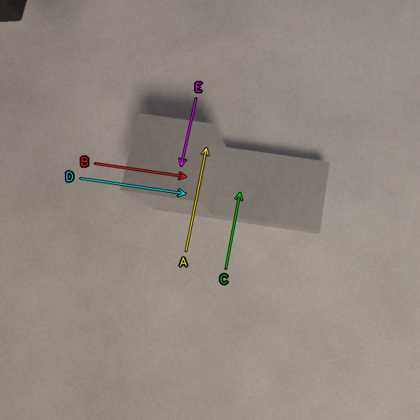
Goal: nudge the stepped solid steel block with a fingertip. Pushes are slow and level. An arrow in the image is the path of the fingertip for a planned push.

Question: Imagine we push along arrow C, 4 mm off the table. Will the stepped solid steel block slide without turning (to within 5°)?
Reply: No
